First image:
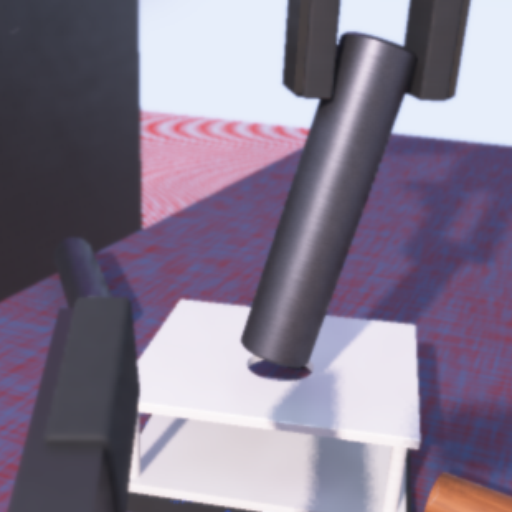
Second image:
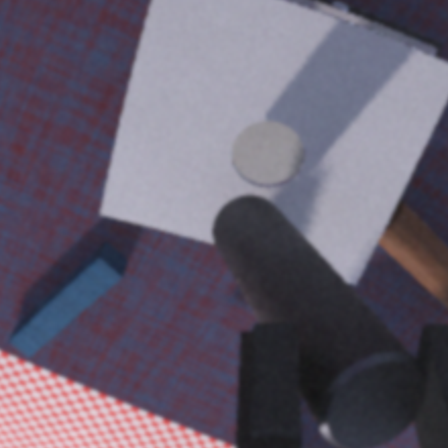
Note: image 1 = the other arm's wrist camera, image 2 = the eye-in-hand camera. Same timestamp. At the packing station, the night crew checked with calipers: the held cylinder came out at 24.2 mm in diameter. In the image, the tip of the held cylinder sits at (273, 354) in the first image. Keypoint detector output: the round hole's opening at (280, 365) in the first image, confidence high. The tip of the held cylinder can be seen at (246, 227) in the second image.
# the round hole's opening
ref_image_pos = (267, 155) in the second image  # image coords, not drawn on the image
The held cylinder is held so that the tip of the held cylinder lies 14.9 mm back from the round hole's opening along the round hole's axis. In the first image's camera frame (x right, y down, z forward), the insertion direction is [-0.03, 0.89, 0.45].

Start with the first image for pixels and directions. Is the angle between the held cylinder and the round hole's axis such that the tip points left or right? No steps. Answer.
left

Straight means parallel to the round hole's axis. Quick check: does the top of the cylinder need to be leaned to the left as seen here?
Yes.

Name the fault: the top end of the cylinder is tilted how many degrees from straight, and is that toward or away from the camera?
10 degrees away from the camera

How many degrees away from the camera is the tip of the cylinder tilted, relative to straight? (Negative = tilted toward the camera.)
-10°

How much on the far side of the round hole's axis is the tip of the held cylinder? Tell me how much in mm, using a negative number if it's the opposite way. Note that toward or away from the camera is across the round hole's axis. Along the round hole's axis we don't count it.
-21.5

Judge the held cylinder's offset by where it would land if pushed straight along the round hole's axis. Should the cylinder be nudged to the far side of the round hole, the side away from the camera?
Yes

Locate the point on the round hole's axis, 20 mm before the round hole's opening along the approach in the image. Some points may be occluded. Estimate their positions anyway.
(283, 315)

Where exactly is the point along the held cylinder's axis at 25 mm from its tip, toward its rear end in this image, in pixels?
(297, 284)

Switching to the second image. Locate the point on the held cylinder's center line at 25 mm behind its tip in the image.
(267, 256)

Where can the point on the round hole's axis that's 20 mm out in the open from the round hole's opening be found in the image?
(268, 178)

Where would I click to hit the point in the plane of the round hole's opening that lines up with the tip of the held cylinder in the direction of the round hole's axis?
(247, 208)

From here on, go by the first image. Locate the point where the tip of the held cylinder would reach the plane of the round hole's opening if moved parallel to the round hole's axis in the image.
(270, 392)

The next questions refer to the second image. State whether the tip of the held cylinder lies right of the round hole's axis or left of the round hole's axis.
left

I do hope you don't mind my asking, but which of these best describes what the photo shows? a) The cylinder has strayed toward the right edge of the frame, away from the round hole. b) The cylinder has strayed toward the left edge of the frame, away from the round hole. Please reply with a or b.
b
